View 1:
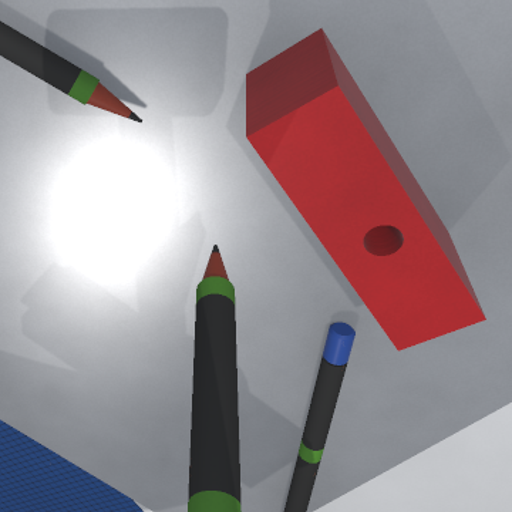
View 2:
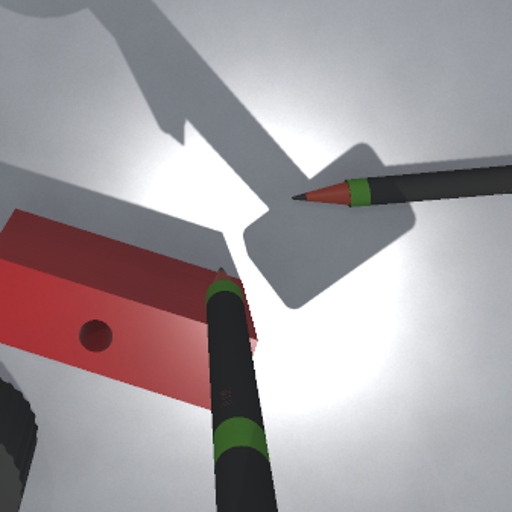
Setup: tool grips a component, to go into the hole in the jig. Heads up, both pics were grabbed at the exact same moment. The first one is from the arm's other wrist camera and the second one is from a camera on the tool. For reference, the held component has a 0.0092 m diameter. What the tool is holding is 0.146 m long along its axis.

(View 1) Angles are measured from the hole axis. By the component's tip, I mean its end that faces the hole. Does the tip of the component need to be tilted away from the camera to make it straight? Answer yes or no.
yes
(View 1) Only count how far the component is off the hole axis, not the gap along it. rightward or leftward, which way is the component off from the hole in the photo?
leftward
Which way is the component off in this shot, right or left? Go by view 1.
It's off to the left.
